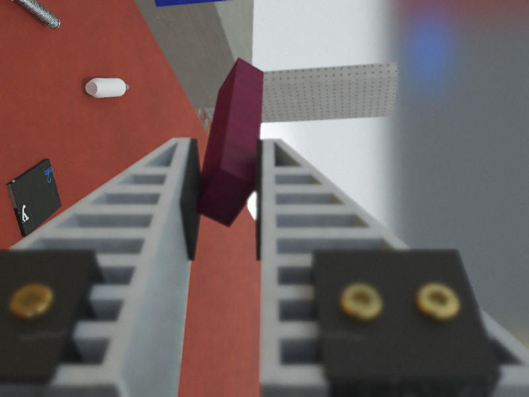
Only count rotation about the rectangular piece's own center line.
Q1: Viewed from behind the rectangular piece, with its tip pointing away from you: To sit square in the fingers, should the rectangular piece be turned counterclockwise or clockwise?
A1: Counterclockwise

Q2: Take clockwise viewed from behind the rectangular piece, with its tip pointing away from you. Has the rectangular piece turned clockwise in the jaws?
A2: Yes

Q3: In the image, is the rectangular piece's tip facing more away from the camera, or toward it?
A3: Away
